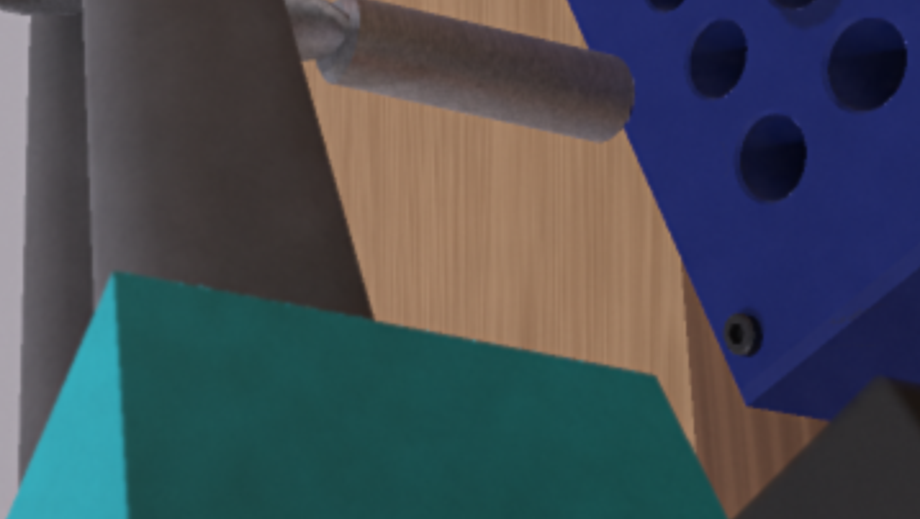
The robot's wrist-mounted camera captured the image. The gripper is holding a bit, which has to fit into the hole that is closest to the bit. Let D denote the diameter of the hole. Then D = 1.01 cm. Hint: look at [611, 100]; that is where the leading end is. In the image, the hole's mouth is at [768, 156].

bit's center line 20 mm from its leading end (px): [446, 62]
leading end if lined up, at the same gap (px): [598, 120]
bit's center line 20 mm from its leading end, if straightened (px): [445, 65]
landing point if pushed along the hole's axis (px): [784, 136]
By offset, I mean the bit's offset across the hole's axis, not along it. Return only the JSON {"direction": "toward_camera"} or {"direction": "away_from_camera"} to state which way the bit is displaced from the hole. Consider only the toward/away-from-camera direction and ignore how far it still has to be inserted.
{"direction": "toward_camera"}
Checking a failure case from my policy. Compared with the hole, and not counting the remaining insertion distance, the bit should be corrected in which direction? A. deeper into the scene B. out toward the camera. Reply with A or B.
A
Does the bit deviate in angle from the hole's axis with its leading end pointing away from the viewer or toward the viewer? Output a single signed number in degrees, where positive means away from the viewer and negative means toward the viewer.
0
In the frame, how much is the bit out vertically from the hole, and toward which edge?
2.6 mm, toward the top edge
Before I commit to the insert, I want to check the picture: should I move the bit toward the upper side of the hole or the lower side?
Move it toward the lower side in the picture.
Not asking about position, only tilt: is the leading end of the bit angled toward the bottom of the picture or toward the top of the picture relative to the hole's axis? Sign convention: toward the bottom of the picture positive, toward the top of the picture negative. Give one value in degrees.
1
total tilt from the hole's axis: 1 deg
